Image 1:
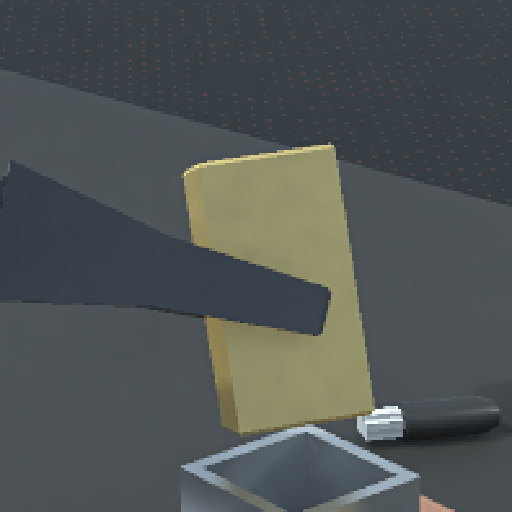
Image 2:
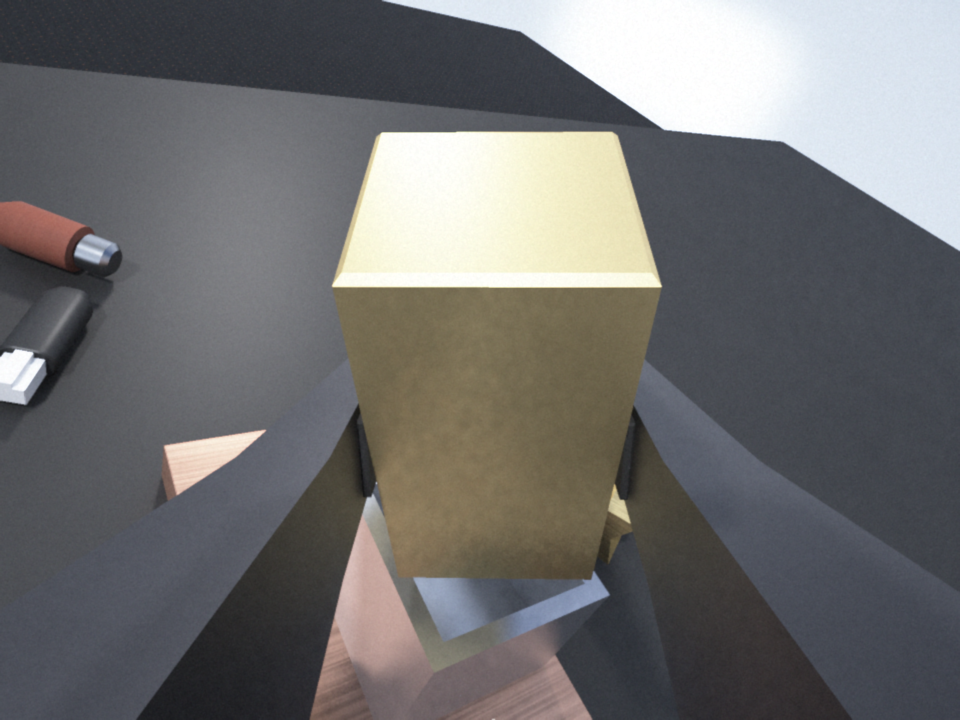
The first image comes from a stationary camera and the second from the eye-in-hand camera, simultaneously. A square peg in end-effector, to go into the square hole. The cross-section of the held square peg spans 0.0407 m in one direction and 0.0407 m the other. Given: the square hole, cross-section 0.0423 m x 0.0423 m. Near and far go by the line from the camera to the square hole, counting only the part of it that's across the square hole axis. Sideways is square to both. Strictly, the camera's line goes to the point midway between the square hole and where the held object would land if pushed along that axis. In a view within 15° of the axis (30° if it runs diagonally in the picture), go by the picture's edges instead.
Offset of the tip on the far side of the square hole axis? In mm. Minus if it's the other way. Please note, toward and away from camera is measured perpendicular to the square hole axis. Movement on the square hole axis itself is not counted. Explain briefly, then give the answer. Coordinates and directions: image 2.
Image 2: tip at (494, 498), square hole at (477, 534)
Image 1: tip at (297, 422), square hole at (300, 471)
Let g be the gap along the axis, d the offset away from image 2's camera, and s the offset to the right in image 2
s ≈ -0.9 mm
In image 2 it looks 9.1 mm out along the axis: 0.64 g + 0.77 d = 9.1
In image 1 it looks 14.9 mm out along the axis: 0.91 g - 0.1 d - 0.41 s = 14.9
Solving: g = 15.8 mm, d = -1.3 mm
Answer: -1.3
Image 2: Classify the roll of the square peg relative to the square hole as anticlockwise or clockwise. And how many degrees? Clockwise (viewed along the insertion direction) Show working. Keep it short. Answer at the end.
Across its tip, its midline runs from (413, 497) to (576, 499)
Matched to the square hole, that would run from (421, 535) to (562, 464)
So it's rolled about 31° clockwise
Answer: 31 degrees clockwise
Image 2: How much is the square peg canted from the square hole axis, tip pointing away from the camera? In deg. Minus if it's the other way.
15
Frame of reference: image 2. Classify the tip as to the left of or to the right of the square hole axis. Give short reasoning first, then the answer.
Tip at (494, 498), square hole at (477, 534)
Gap along the axis ≈ 15.9 mm
Pushed straight in, it lands at (472, 536)
Its miss has a component of 3.6 px to the left
Scale that way ≈ 4.03 px/mm
Offset = 3.6 / 4.03 = 0.9 mm
Answer: left
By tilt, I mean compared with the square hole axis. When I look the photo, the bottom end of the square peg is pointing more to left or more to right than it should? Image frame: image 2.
right
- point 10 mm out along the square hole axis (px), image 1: (300, 441)
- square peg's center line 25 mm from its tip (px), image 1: (284, 340)
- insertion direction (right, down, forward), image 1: [-0.02, 0.91, 0.41]
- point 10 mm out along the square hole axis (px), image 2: (491, 511)
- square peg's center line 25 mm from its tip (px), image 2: (495, 431)
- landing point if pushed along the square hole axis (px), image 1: (296, 469)
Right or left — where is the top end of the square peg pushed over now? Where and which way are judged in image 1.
It is pushed over to the left.
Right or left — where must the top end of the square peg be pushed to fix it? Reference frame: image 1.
It must be pushed to the right.
